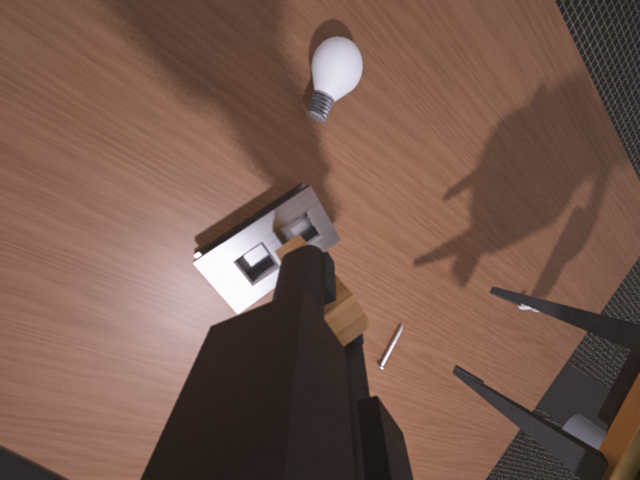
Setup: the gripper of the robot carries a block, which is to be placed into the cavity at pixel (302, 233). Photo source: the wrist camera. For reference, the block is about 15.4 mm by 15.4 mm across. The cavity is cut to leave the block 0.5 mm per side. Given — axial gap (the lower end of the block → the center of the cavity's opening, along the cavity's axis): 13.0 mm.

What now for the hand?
Swing the block's tail end 2 degrees right, pivoting on its tip. Move the block 0.9 cm right and 0.7 cm up in the image. Then push it straight in.
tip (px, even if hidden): [294, 253]
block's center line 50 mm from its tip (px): [326, 299]
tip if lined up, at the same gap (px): [310, 239]
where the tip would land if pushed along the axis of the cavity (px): [287, 246]
